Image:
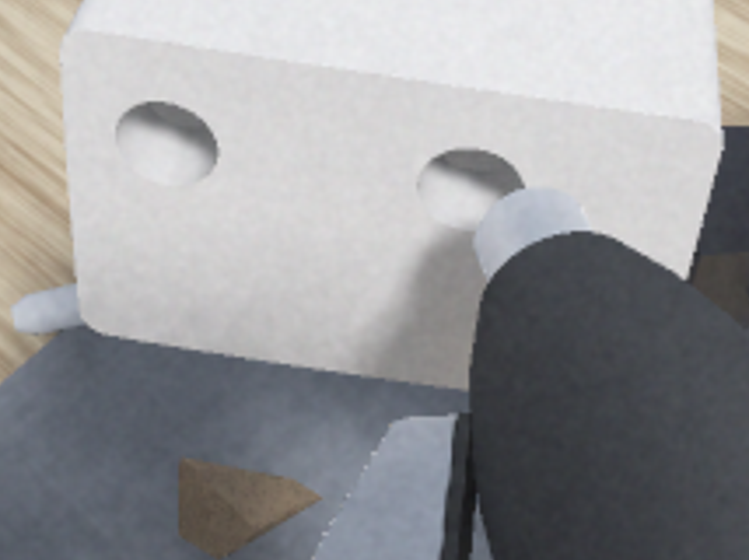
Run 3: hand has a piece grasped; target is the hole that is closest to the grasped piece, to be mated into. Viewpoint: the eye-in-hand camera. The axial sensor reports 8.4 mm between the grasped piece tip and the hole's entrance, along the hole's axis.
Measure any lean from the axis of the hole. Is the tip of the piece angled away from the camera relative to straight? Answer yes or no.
yes

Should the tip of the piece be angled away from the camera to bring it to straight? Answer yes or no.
no

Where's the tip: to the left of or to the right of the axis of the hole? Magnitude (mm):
right, 4 mm

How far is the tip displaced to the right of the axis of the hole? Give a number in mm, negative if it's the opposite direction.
+4

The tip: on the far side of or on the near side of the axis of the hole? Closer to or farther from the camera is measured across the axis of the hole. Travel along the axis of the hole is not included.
near side

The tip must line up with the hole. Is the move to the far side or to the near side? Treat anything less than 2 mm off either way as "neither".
far side

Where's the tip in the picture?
(528, 230)

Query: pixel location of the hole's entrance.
(471, 190)

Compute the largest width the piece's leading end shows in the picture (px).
115 px

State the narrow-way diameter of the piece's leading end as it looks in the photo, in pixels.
83 px

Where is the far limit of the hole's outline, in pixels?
(467, 230)

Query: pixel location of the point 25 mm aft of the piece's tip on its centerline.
(673, 526)

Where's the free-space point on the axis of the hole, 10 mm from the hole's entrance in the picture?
(457, 292)

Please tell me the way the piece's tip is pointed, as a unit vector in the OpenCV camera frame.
[-0.37, -0.53, 0.76]

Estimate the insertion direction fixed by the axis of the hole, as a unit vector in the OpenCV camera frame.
[-0.02, -0.58, 0.81]

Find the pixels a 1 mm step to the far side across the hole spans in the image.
11.0

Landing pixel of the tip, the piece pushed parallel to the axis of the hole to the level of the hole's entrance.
(535, 146)
